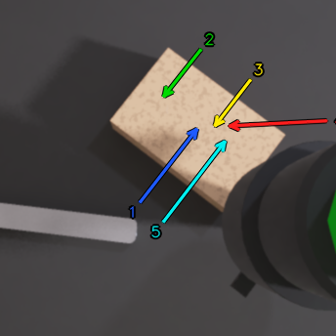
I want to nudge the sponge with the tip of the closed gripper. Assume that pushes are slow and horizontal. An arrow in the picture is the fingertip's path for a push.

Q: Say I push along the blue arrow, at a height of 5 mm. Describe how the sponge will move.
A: It slides along with almost no turn.
